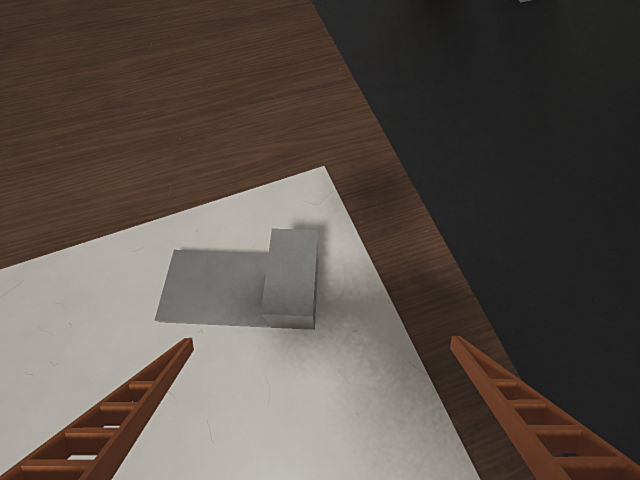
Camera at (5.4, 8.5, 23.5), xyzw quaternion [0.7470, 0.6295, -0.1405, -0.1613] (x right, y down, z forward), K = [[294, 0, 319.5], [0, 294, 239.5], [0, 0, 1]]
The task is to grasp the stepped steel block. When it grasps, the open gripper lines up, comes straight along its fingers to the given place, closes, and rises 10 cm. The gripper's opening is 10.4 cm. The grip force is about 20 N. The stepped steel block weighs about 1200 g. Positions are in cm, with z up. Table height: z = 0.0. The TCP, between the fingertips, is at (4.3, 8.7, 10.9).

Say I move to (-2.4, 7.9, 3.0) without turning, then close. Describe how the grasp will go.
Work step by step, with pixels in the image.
Open fingertips: (226, 262) and (366, 261)
Their height above the table: 3.0 cm
Way in: clear.
The fingers overlap it by 3.6 cm from their tips.
Width at the pads: 3.2 cm
Once gripped, the pads press on it head-on.
Weight: about 1200 g
Center of mass: (269, 283)
The pads can hold that.
Answer: It's held firmly, and lifts cleanly.
